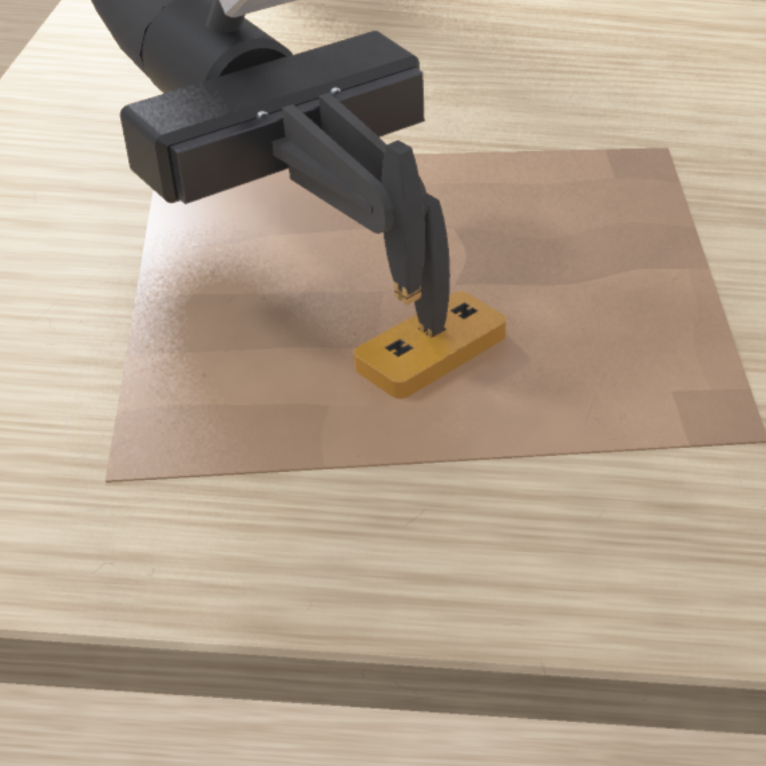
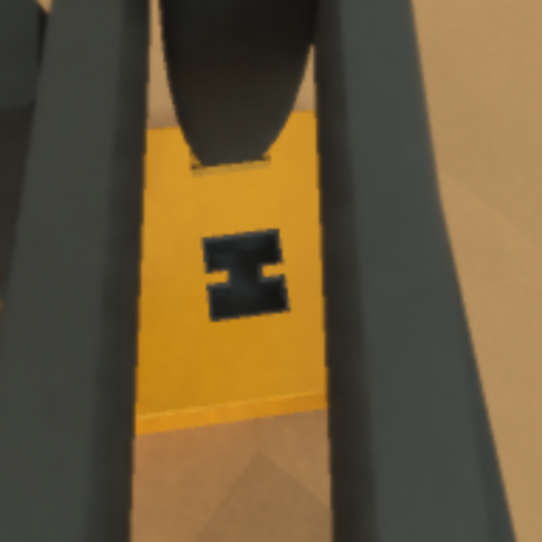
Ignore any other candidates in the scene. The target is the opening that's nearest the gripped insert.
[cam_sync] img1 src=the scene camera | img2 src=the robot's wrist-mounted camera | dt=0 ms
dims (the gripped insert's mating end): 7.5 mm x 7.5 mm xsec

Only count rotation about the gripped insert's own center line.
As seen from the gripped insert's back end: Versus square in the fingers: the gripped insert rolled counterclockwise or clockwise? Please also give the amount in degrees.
7.1 deg counterclockwise
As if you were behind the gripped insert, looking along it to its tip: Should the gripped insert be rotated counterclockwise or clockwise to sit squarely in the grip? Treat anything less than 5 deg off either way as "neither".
Clockwise
